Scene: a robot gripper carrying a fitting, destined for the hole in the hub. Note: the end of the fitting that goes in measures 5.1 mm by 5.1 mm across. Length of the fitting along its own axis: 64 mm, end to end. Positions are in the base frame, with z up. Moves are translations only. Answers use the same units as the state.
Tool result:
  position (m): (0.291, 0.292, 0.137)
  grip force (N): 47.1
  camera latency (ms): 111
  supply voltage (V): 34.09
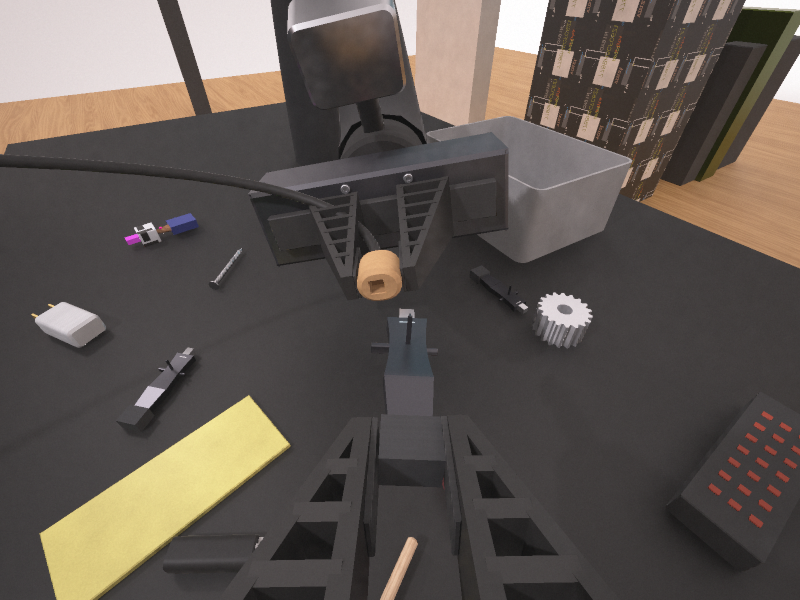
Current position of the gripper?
(0.291, 0.292, 0.137)
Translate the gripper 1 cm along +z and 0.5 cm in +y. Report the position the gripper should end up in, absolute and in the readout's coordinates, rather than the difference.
(0.291, 0.297, 0.147)
